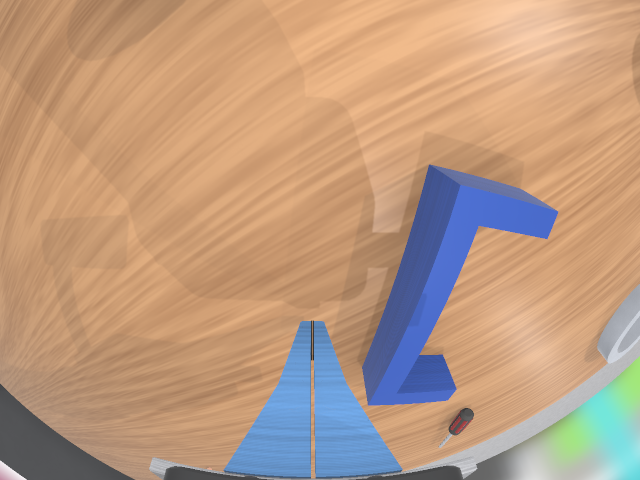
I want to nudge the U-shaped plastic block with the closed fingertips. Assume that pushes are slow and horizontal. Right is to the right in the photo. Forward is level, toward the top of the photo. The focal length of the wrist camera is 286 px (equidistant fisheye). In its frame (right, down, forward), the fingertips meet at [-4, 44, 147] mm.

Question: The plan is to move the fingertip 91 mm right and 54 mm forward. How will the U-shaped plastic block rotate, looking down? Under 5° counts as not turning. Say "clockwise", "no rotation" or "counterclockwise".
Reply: clockwise
